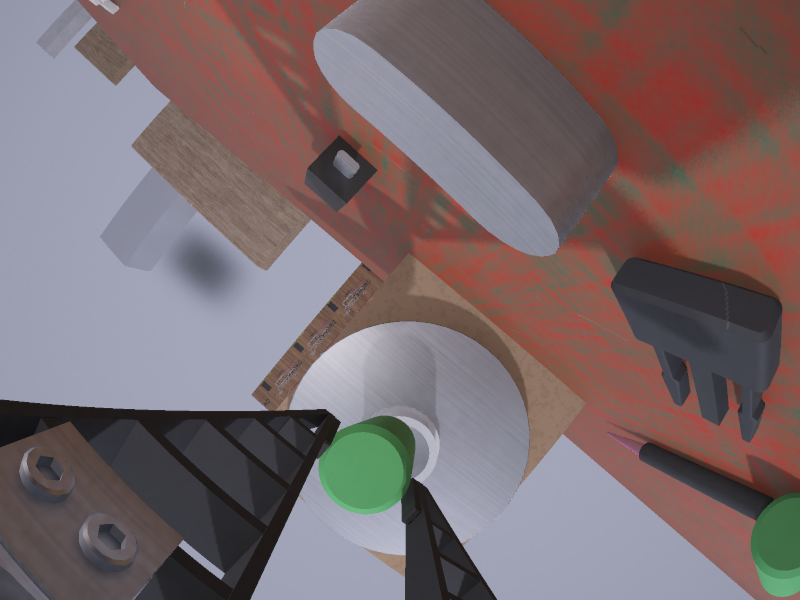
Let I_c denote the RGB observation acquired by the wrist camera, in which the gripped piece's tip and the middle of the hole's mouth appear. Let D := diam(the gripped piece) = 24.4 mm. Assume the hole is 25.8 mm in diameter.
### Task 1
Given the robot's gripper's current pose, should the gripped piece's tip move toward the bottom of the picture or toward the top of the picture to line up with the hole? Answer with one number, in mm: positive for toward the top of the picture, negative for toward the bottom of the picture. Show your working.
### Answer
Tip at [385, 445], hole at [398, 453]
Gap along the axis ≈ 9.9 mm
Pushed straight in, it lands at [386, 439]
Its miss has a component of 13.5 px toward the top of the picture
Scale that way ≈ 2.25 px/mm
Offset = 13.5 / 2.25 = 6.0 mm
Answer: -6.0

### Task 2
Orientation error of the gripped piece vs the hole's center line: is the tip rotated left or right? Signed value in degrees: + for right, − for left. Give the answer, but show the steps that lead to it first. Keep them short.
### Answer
Tip at [385, 445]
50 mm back along its center line: [369, 463]
If it were straight, that would be at [375, 484]
The difference has a component of 5.7 px left
At about 3.53 px/mm, that's 5.7 / 3.53 = 1.6 mm
Its back end leans asin(1.6 / 50) = 2° that way, so its tip points right
Answer: 2

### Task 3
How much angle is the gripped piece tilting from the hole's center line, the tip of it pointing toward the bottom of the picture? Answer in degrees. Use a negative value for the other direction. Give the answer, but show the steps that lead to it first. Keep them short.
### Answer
Tip at [385, 445]
50 mm back along its center line: [369, 463]
If it were straight, that would be at [375, 484]
The difference has a component of 19.9 px toward the top of the picture
At about 3.28 px/mm, that's 19.9 / 3.28 = 6.1 mm
Its back end leans asin(6.1 / 50) = 7° that way, so its tip points toward the bottom of the picture
Answer: 7

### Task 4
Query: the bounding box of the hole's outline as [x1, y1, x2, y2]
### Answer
[368, 424, 429, 481]

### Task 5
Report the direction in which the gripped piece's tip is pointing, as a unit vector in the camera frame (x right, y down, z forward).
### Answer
[0.05, 0.24, 0.97]

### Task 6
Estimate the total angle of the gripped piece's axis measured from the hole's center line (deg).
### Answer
7

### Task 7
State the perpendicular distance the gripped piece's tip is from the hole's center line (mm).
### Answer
8.0
